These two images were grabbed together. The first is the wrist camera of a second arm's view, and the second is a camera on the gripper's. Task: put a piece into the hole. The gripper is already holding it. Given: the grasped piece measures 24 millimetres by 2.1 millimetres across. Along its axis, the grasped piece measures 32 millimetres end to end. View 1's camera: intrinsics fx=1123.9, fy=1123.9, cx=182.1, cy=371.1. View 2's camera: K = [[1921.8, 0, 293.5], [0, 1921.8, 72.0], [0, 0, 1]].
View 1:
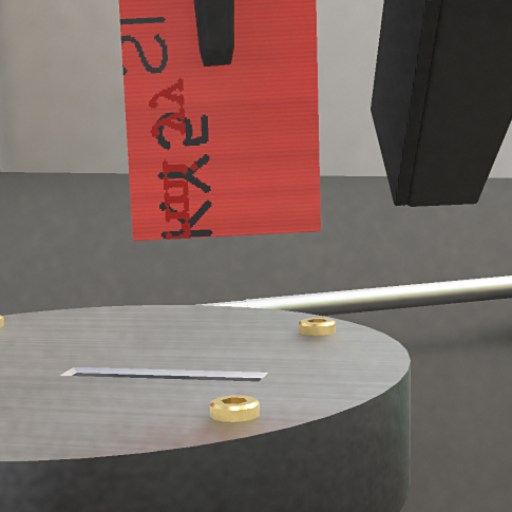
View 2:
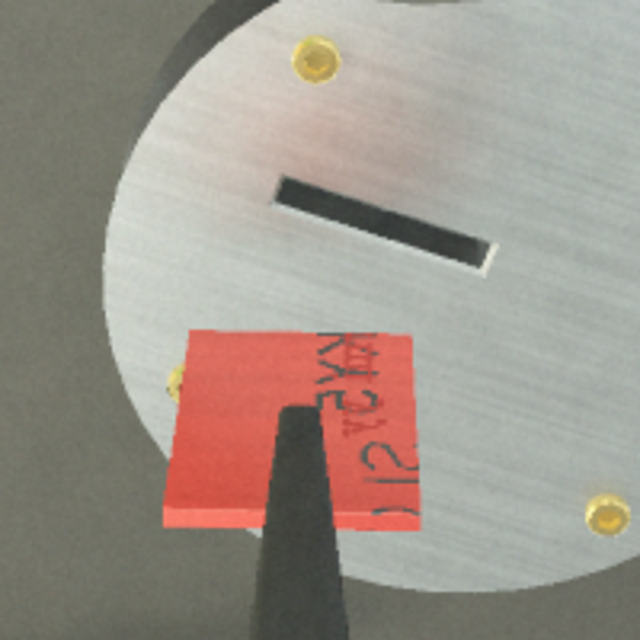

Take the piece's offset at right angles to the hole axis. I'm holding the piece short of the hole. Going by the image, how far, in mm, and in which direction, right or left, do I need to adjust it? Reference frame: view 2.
9 mm, right
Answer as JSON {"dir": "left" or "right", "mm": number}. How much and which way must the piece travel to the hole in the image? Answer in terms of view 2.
{"dir": "right", "mm": 9}
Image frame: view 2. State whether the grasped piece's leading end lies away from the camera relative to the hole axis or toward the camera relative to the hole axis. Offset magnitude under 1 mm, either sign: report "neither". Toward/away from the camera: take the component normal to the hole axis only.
Away
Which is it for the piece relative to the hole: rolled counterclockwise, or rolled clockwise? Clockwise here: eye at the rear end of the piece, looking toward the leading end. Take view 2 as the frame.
Counterclockwise
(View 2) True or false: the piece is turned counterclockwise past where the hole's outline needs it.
True
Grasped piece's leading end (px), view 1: (226, 235)
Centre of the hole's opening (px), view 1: (162, 374)
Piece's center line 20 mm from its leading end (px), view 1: (220, 74)
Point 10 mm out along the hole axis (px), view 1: (158, 296)
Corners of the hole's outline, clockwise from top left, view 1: (65, 374), (76, 368), (262, 373), (255, 380)
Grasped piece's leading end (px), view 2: (300, 339)
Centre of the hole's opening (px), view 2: (383, 226)
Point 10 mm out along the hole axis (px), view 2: (385, 269)
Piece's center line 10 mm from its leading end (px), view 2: (297, 390)
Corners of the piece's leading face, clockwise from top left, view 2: (189, 328), (411, 333), (411, 349), (189, 345)
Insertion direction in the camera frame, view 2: [0.03, -0.40, 0.92]
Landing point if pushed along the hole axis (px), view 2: (303, 263)
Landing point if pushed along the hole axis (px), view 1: (231, 361)
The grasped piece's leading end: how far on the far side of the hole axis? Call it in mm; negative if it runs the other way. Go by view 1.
5
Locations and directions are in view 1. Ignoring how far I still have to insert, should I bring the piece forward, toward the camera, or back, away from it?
I should bring it forward.
